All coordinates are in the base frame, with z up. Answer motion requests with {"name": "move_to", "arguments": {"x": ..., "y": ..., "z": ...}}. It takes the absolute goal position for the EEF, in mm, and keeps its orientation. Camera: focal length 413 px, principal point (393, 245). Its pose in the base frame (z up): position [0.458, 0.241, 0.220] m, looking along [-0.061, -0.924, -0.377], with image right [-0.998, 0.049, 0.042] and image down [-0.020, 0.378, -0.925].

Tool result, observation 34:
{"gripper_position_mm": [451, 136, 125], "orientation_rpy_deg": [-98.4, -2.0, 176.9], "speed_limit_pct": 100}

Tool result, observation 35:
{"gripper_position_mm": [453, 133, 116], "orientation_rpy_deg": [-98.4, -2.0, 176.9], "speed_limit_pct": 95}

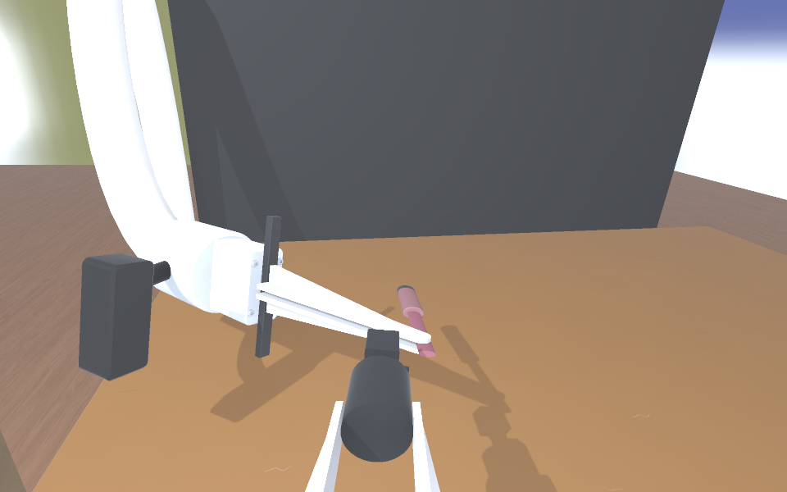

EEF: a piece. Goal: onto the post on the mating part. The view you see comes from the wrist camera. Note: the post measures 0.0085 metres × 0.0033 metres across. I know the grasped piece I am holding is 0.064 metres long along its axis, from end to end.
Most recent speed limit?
95%
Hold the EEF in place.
{"name": "move_to", "arguments": {"x": 453, "y": 133, "z": 116}}
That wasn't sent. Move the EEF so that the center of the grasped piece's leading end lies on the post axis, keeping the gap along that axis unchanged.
{"name": "move_to", "arguments": {"x": 430, "y": 136, "z": 104}}
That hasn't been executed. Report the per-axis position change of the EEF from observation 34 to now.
[2, -3, -9]
